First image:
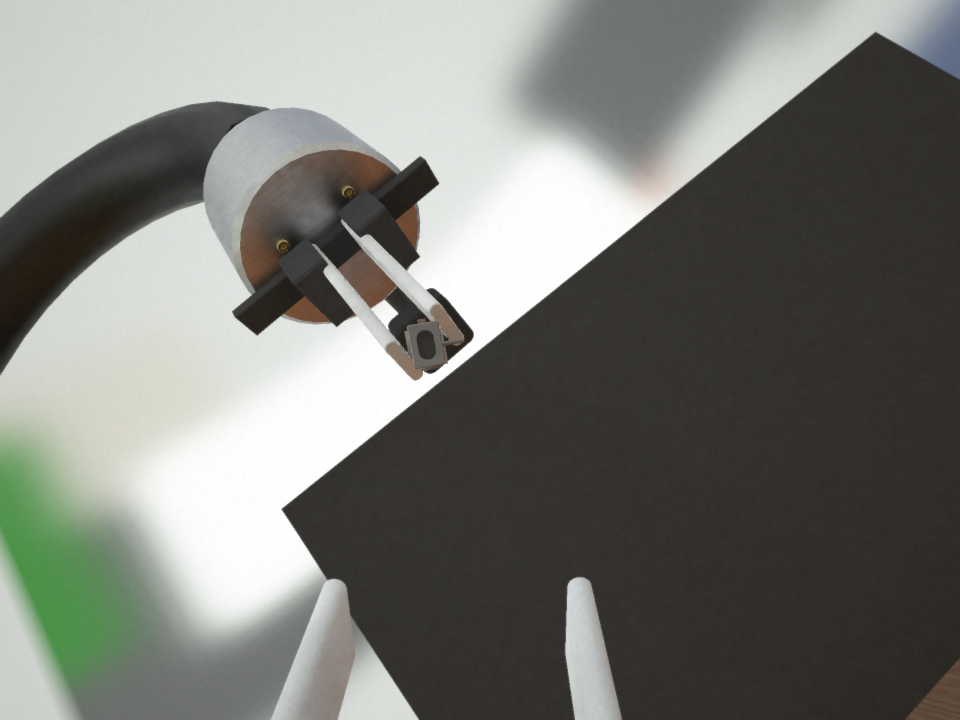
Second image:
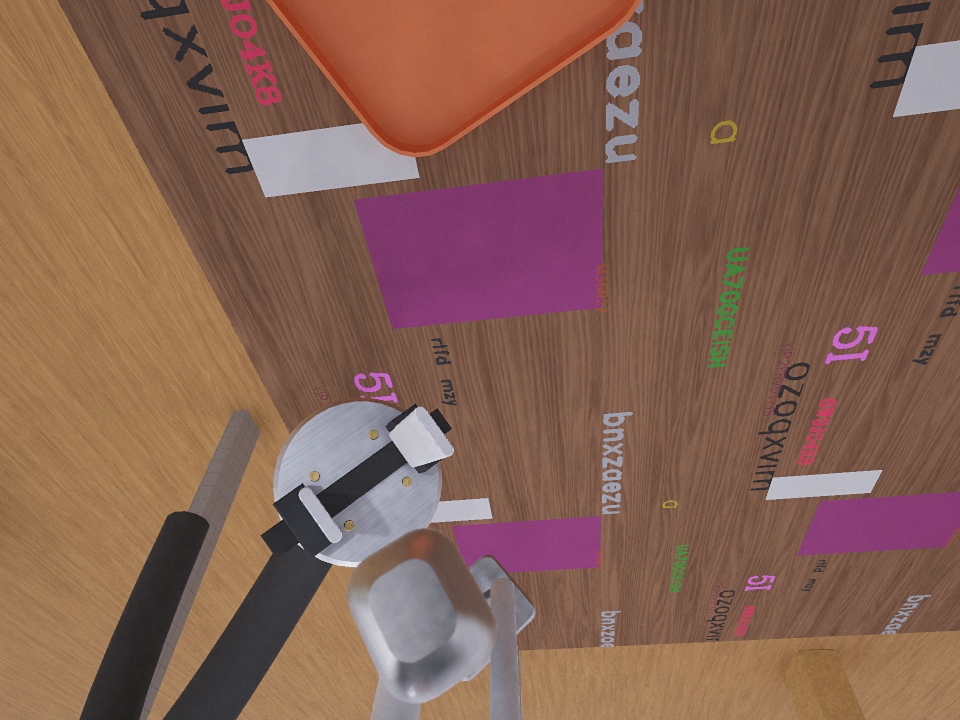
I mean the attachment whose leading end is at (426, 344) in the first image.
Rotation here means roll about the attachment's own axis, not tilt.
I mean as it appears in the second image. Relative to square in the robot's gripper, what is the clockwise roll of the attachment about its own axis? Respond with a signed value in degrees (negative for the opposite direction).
-30
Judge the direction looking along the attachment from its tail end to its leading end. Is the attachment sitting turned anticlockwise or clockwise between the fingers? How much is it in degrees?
30° anticlockwise
